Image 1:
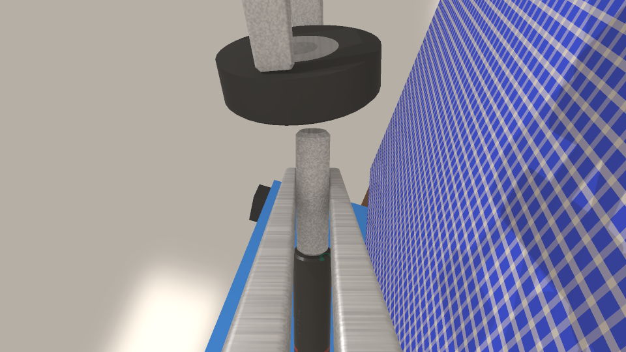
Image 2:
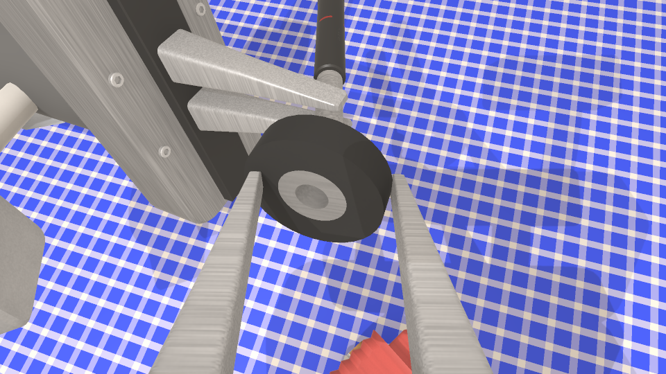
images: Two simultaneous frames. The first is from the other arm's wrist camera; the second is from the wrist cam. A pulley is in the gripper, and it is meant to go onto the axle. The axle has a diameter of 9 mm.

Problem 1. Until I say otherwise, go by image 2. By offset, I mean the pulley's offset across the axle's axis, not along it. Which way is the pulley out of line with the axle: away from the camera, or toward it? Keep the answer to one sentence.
It is out of line toward the camera.
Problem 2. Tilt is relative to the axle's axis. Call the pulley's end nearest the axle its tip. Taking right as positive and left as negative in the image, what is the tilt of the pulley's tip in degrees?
18°
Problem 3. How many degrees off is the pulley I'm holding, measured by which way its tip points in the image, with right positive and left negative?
18°
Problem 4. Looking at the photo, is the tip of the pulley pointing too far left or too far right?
It's pointing too far right.
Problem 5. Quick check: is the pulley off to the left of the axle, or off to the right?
It's off to the left.
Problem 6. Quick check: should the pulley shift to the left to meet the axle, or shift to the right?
It should shift to the right.
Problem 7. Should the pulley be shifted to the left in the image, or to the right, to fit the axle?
It should be shifted to the right.
